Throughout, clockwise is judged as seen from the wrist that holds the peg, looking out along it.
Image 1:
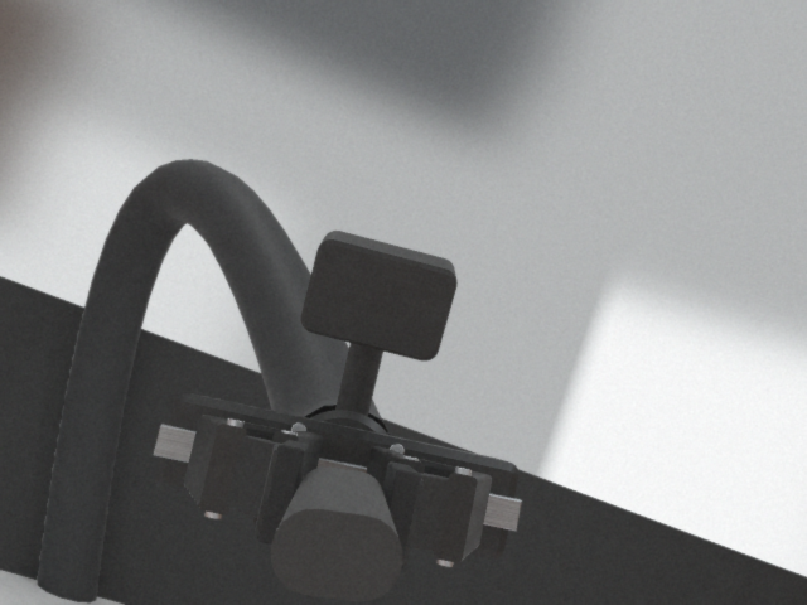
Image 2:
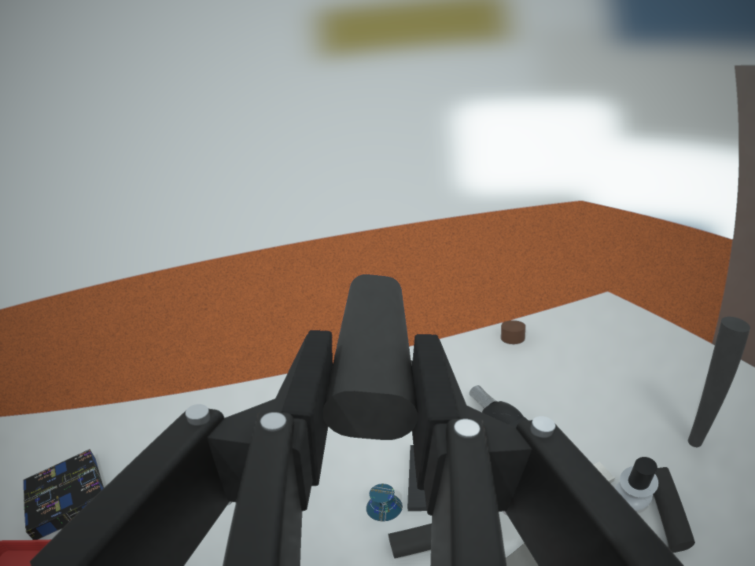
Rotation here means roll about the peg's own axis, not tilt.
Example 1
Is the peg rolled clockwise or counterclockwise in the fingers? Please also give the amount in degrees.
clockwise, 4°

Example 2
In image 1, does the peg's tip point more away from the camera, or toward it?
toward
